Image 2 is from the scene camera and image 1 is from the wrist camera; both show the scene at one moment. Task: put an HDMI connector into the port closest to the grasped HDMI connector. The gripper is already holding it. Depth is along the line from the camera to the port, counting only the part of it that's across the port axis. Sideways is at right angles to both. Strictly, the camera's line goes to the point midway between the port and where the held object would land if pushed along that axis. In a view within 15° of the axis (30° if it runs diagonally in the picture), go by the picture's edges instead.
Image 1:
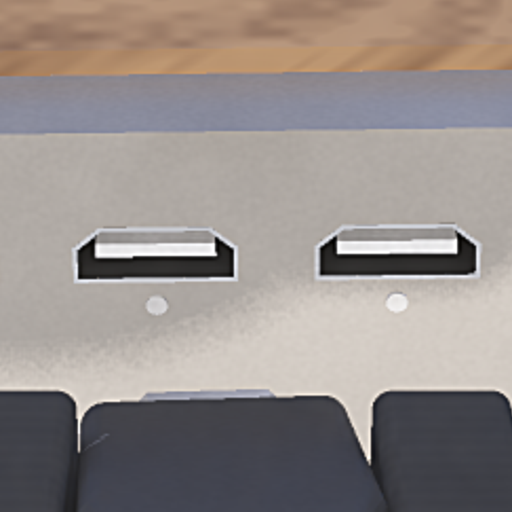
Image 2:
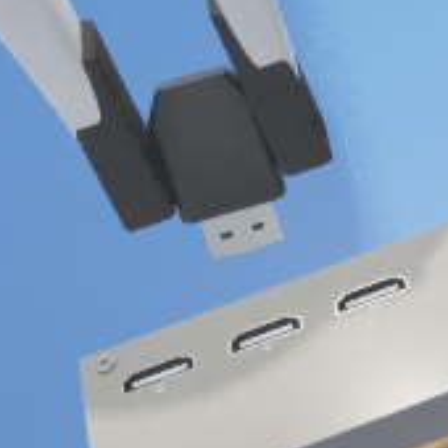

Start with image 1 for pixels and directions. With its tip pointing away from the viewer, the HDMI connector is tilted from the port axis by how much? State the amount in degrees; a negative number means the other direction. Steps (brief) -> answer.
If it were straight, the HDMI connector would be seen about 38° from end-on
It's seen about 18° from end-on
Its tail end leans 38 - 18 = 20° toward the viewer, so its tip points away from the viewer
=> 20
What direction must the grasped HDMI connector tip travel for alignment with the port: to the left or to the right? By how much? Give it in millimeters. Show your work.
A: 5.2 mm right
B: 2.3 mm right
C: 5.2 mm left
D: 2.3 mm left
Tip at (207, 417), port at (155, 254)
Gap along the axis ≈ 22.8 mm
Pushed straight in, it lands at (211, 262)
Its miss has a component of 56.3 px to the right
Scale that way ≈ 10.73 px/mm
Offset = 56.3 / 10.73 = 5.2 mm
=> C
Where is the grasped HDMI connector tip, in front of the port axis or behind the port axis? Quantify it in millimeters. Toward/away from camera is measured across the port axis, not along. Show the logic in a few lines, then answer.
Image 1: tip at (207, 417), port at (155, 254)
Image 2: tip at (249, 246), port at (265, 332)
Let g be the gap along the axis, d the offset away from image 1's camera, and s the offset to the right in image 1
s ≈ 5.3 mm
In image 1 it looks 12.7 mm out along the axis: 0.54 g + 0.84 d - 0.02 s = 12.7
In image 2 it looks 16.4 mm out along the axis: 0.77 g - 0.62 d - 0.15 s = 16.4
Solving: g = 22.8 mm, d = 0.6 mm
=> 0.6 mm behind
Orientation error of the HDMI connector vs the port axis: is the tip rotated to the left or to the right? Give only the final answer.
Left
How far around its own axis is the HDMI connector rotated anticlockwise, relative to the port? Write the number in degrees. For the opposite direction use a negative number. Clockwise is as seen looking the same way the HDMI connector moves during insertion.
-1
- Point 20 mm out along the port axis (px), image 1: (145, 387)
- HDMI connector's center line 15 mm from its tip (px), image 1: (219, 480)
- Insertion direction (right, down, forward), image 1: [0.01, -0.39, 0.92]
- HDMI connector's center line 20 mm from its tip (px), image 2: (217, 153)
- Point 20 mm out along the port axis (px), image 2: (228, 263)
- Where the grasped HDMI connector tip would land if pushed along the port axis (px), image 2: (290, 326)
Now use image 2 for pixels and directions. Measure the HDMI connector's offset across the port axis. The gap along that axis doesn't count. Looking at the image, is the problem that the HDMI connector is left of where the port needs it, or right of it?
It's right of it.
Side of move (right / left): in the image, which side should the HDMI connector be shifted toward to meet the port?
Left
